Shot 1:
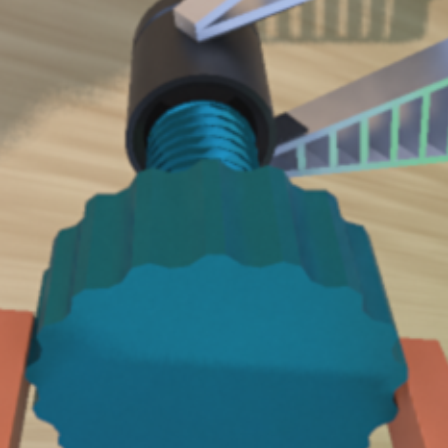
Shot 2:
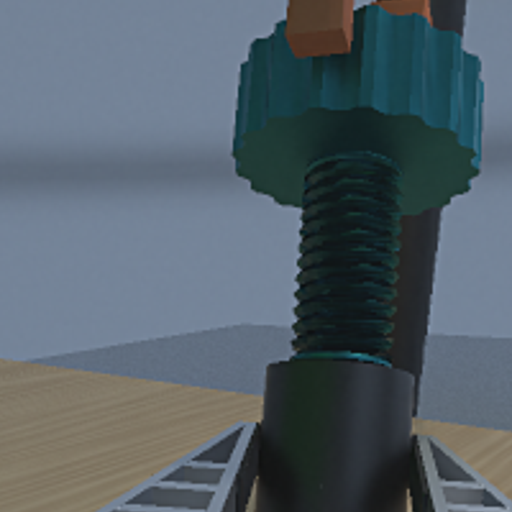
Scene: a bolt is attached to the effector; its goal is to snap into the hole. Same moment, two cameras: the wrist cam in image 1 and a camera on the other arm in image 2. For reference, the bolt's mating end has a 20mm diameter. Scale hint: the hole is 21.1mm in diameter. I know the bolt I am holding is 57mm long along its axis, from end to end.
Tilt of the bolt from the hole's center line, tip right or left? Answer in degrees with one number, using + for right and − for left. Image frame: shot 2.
0
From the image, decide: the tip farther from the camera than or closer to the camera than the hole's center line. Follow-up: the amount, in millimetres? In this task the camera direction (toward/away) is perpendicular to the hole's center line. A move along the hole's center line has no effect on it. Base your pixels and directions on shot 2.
0.0 mm
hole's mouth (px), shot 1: [200, 142]
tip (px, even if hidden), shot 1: [200, 144]
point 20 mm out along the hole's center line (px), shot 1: [203, 210]
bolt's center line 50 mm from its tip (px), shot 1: [210, 353]
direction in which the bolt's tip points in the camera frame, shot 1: [0.06, -0.66, 0.75]
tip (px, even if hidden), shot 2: [340, 369]
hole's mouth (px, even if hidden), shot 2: [339, 373]
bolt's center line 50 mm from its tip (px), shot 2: [357, 121]
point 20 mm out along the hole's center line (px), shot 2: [347, 270]
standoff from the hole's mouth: 0.8 mm
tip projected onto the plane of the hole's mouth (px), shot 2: [339, 373]
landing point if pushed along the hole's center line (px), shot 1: [200, 142]
